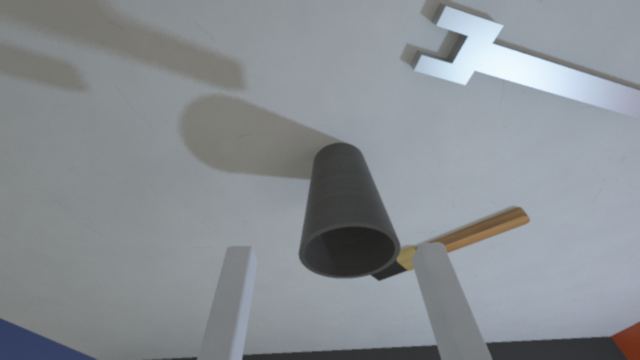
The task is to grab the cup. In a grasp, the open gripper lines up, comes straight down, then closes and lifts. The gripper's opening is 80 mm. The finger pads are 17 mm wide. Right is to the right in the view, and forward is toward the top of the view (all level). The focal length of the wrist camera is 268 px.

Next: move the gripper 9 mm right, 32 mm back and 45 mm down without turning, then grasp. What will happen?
It's held firmly, and lifts cleanly.

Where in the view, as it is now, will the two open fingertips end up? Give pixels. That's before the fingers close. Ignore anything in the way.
(285, 222) and (397, 220)

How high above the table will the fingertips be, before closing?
69 mm
